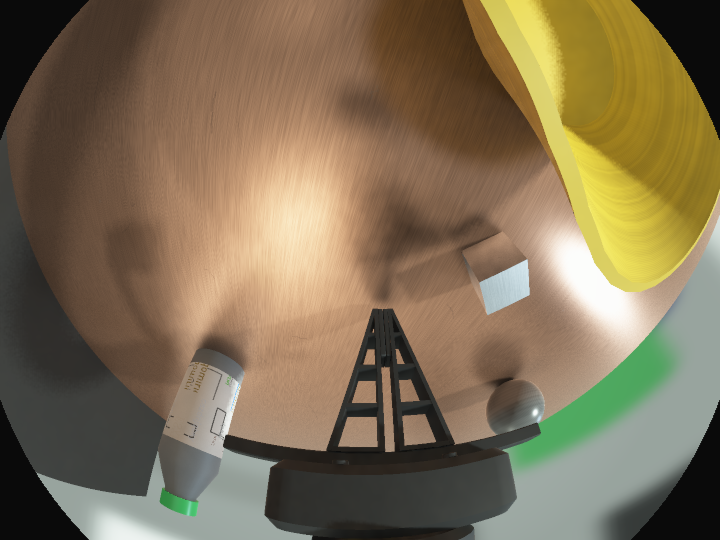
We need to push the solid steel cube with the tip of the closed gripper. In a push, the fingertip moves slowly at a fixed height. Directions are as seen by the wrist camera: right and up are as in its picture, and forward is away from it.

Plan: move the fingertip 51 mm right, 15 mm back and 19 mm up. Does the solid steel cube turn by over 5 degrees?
Yes
